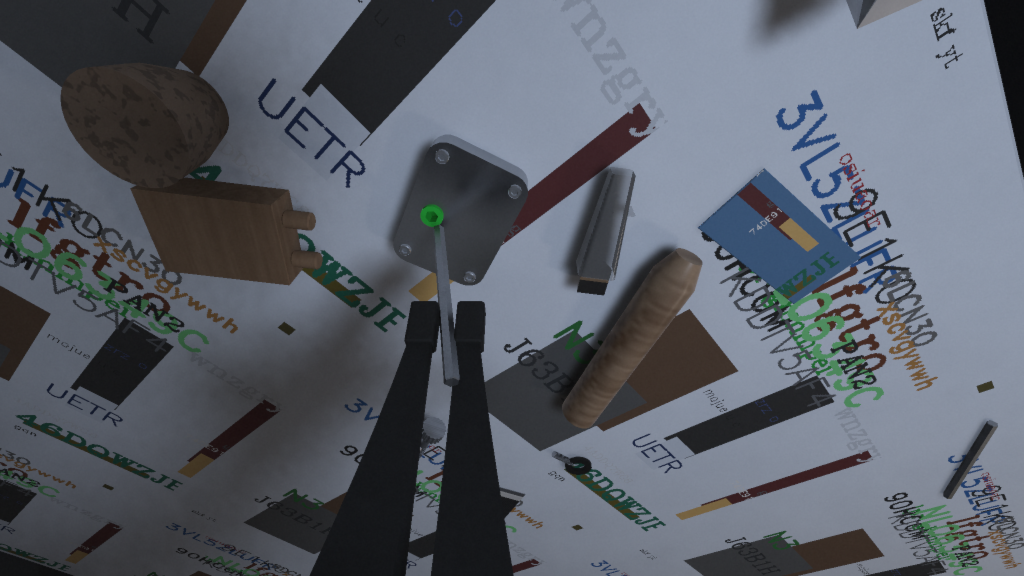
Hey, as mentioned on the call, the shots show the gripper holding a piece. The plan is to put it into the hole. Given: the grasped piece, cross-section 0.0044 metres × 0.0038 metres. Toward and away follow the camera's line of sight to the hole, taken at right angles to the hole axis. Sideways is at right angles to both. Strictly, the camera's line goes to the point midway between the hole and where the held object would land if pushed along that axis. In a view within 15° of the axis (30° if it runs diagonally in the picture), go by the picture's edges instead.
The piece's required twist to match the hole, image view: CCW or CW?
CW

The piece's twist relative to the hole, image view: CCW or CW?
CCW

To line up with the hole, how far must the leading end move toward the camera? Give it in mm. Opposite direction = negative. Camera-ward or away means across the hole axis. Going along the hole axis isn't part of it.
3.0

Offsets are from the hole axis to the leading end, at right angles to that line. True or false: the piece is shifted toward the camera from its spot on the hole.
False

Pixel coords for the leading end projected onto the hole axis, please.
(430, 218)

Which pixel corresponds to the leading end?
(438, 228)

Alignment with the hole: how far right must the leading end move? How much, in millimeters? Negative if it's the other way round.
-4.1

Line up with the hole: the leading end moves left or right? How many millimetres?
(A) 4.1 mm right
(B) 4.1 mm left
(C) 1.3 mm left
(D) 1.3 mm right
B

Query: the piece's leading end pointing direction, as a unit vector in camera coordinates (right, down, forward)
[-0.16, -0.65, 0.74]

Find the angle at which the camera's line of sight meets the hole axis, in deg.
29°

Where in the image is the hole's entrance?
(431, 216)

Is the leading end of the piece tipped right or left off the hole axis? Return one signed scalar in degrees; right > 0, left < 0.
-14

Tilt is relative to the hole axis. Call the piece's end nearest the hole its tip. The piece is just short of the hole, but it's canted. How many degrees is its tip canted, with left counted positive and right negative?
+14°

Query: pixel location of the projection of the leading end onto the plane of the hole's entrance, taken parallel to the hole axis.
(439, 227)

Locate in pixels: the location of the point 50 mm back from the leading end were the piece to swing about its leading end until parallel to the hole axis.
(407, 308)
